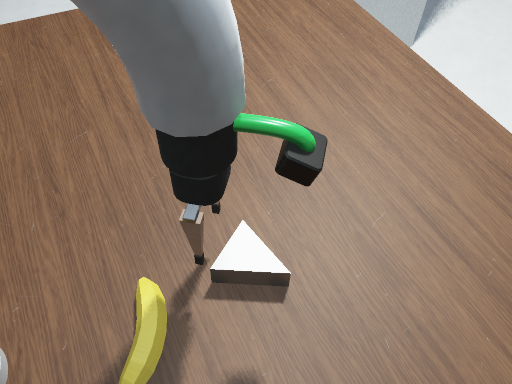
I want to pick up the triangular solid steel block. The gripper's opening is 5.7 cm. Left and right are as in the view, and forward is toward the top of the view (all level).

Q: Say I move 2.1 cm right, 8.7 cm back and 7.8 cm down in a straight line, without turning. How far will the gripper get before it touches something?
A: About 3.9 cm
